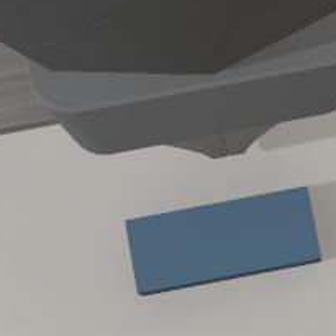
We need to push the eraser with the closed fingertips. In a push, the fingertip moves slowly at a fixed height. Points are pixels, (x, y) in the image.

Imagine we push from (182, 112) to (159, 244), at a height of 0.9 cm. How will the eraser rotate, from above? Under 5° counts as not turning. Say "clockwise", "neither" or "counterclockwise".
counterclockwise
